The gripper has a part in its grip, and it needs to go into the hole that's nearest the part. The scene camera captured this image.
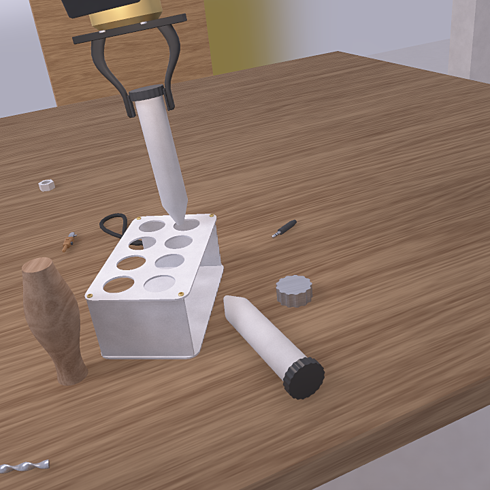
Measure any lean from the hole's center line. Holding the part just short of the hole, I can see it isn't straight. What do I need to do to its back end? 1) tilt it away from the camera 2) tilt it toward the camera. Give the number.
2
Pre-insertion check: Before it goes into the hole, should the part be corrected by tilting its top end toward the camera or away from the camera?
Its top end should be tilted 6° toward the camera.
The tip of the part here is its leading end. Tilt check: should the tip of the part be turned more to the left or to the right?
left
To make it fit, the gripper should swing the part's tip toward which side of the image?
Left
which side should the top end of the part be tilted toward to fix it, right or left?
right
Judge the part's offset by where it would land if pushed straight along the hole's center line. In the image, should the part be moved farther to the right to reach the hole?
Yes
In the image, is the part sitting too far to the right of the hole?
No
